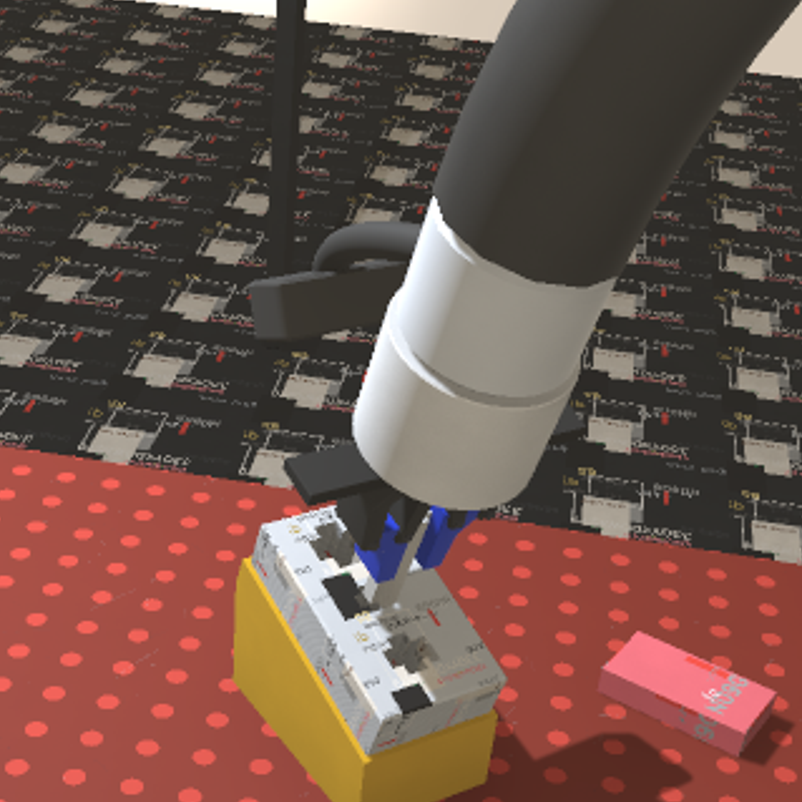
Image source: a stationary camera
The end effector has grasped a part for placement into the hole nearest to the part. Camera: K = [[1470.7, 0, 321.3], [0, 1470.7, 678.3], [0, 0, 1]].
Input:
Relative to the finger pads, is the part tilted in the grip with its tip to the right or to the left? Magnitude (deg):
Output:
Unclear from this view: probably between 15° left and 29° right. A closer look or another angle would help.
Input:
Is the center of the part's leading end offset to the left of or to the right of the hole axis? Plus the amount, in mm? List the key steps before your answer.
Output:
Tip at (380, 594), hole at (371, 597)
Gap along the axis ≈ 7.0 mm
Pushed straight in, it lands at (376, 604)
Its miss has a component of 6.5 px to the right
Scale that way ≈ 2.39 px/mm
Offset = 6.5 / 2.39 = 2.7 mm
Final answer: Right, 2.7 mm
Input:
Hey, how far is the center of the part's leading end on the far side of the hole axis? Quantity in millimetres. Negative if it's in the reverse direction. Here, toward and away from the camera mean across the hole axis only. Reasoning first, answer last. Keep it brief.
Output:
Tip at (380, 594), hole at (371, 597)
Gap along the axis ≈ 7.0 mm
Pushed straight in, it lands at (376, 604)
Its miss has a component of 4.7 px nearer to the camera
Scale that way ≈ 1.83 px/mm
Offset = 4.7 / 1.83 = 2.6 mm
Final answer: -2.6
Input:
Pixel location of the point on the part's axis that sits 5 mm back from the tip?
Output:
(383, 586)
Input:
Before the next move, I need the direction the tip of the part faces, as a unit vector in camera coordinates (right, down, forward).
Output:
[-0.22, 0.59, 0.78]
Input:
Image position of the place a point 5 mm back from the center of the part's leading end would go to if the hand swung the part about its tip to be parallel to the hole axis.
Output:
(383, 586)
